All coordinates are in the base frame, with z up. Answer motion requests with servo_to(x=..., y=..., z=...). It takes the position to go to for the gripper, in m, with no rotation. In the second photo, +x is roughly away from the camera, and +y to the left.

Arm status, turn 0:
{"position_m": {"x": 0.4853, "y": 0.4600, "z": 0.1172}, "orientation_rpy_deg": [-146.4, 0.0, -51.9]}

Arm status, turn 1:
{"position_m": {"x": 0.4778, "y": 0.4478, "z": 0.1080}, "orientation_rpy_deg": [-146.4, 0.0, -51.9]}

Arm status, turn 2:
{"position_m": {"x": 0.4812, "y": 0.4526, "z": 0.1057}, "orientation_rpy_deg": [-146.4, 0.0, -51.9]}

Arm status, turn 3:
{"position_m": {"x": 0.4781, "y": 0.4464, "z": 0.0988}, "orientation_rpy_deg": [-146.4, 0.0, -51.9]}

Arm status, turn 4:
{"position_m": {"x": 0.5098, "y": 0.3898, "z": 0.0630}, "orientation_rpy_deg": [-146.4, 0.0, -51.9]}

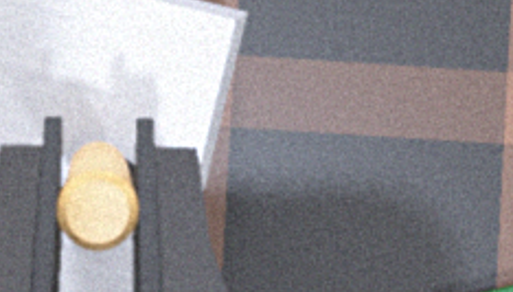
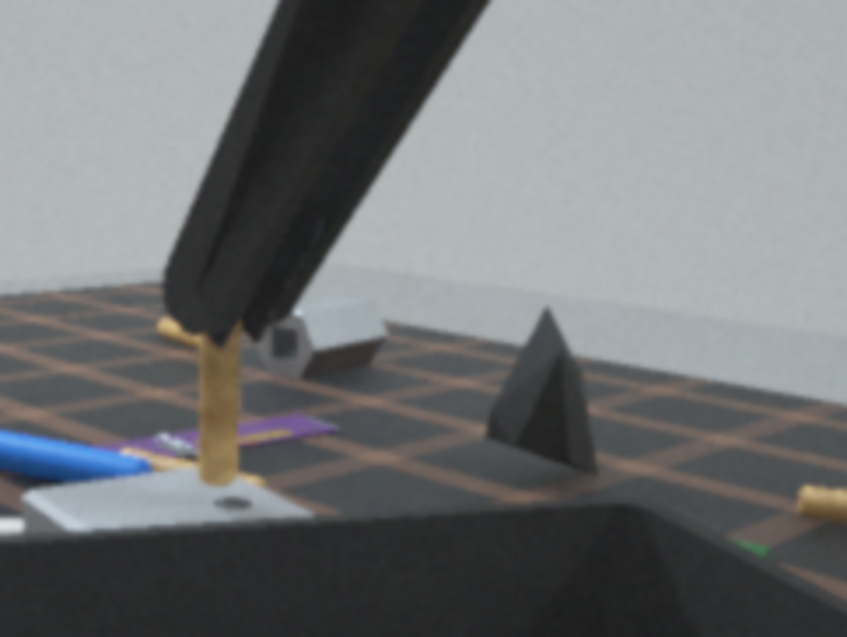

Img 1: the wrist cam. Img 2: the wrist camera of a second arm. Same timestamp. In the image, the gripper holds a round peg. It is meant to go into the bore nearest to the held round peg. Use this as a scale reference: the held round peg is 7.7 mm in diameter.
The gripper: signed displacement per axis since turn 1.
{"x": 0.0320, "y": -0.0580, "z": -0.0450}
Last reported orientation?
[-146.4, 0.0, -51.9]
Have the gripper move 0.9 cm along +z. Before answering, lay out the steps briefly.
Now at {"x": 0.5098, "y": 0.3898, "z": 0.0630}
Move by {"x": 0.0000, "y": 0.0000, "z": 0.0090}
x: 0.5098 + 0.0000 = 0.5098
y: 0.3898 + 0.0000 = 0.3898
z: 0.0630 + 0.0090 = 0.0720
Final answer: servo_to(x=0.5098, y=0.3898, z=0.0720)
